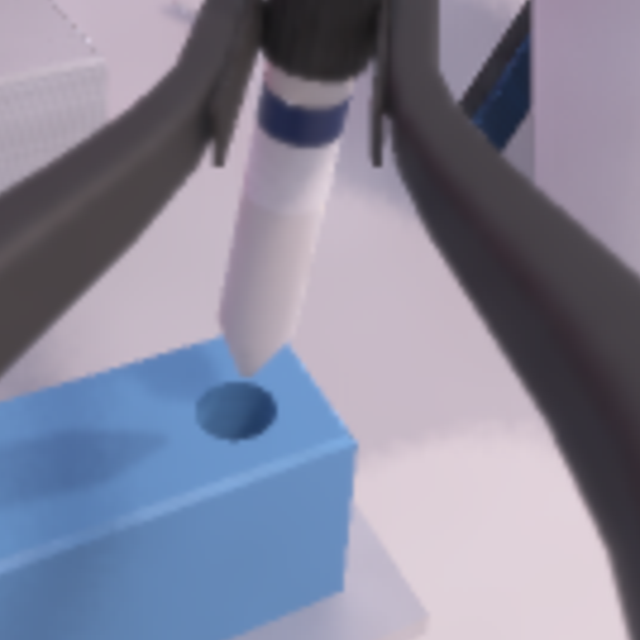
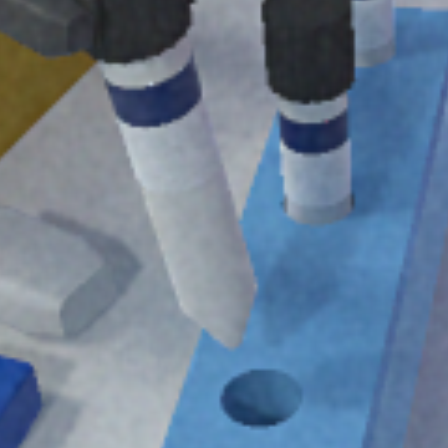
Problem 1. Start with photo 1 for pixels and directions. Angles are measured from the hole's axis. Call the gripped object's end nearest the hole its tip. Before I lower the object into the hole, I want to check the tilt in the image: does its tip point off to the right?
No
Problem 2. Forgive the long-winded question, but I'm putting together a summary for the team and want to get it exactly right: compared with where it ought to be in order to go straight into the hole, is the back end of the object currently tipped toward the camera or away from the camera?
Toward
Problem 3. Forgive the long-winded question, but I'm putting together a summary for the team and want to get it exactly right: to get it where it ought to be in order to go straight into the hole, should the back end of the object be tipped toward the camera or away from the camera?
Away
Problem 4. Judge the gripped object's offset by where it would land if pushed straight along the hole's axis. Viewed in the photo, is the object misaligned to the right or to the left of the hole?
Right
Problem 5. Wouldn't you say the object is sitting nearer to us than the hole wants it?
Yes
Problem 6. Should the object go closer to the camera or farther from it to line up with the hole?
Farther
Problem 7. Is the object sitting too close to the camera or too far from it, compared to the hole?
Too close
